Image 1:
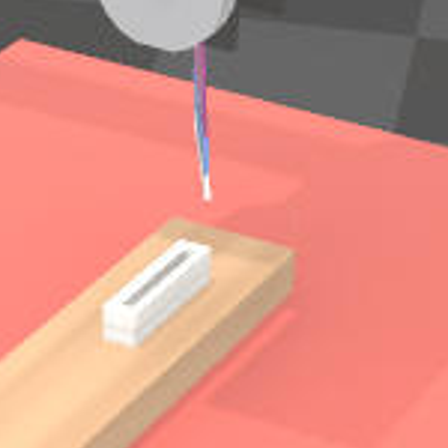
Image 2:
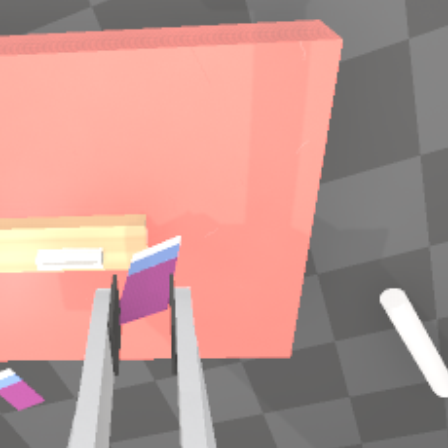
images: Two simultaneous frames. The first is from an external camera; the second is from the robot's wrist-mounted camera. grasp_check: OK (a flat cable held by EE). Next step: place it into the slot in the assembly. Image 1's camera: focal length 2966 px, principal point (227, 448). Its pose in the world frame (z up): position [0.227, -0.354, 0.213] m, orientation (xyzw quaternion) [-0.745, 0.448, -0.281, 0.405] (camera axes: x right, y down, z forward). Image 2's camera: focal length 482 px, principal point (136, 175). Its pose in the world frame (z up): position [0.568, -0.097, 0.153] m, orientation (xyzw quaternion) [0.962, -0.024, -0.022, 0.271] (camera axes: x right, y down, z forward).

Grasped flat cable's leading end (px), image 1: (202, 163)
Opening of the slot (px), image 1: (158, 275)
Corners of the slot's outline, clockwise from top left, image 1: (119, 302), (185, 246), (196, 249), (130, 306)
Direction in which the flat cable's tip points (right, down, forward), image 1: [0.02, 0.77, 0.63]
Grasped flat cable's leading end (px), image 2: (156, 245)
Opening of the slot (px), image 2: (68, 263)
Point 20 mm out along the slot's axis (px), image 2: (58, 309)
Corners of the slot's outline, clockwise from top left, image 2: (40, 262), (96, 261), (97, 264), (41, 266)
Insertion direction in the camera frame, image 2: [0.03, -0.52, 0.85]
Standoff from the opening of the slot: 2.1 mm
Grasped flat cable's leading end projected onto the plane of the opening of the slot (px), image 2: (156, 241)
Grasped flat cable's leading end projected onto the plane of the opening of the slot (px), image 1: (201, 177)

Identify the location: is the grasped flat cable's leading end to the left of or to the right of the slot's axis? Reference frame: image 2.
Right

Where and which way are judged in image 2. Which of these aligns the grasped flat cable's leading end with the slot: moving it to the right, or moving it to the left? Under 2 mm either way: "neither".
Left

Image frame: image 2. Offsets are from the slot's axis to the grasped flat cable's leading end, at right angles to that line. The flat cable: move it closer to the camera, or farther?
Farther

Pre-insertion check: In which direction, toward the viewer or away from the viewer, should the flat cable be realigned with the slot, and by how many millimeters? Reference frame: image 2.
Away from the viewer, 13.2 mm

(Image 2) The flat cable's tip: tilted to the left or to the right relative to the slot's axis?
Right

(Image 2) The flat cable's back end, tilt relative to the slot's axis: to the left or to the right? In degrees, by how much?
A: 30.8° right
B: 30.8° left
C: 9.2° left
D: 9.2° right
C

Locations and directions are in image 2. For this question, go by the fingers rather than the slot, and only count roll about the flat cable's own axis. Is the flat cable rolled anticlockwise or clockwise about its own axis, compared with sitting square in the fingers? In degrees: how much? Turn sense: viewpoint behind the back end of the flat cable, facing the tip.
Anticlockwise, 31.3°

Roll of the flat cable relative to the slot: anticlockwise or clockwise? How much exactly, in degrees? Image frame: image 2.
Anticlockwise, 31.3°

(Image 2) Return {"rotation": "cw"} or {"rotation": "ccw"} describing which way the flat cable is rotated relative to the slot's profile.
{"rotation": "ccw"}

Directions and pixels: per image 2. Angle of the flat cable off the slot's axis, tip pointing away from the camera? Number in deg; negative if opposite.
-1.4

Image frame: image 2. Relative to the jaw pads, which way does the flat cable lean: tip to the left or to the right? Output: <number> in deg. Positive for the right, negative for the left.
9.3

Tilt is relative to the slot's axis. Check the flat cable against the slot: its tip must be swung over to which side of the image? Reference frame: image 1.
Left
